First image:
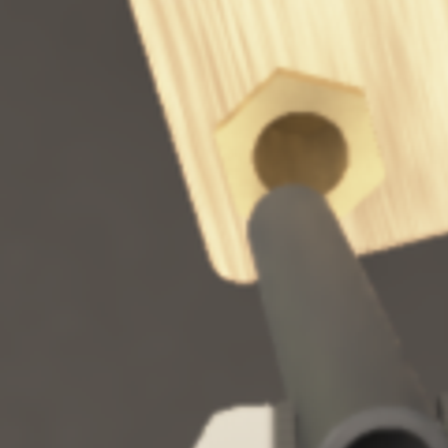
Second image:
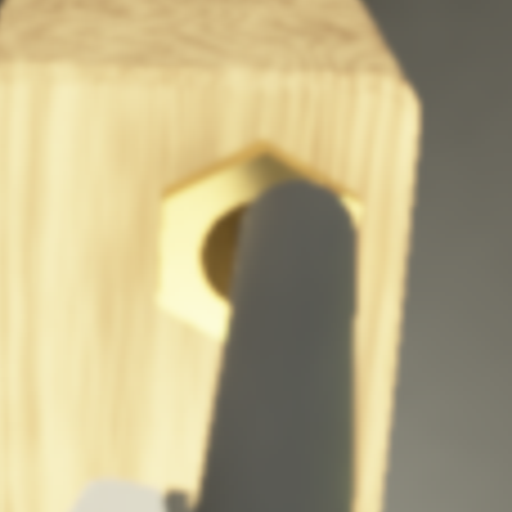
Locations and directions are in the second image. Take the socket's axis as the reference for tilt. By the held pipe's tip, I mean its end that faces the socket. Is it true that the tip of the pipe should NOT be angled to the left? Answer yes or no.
no

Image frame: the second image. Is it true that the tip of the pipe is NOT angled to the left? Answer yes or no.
yes

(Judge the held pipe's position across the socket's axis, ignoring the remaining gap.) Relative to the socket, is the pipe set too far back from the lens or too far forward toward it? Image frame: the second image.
Too far forward toward the lens, 5 mm.

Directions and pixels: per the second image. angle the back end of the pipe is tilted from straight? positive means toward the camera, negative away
-2°

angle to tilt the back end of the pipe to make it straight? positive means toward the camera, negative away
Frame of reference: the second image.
+2°

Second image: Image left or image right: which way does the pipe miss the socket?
Image right

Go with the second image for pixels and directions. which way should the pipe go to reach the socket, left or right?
left
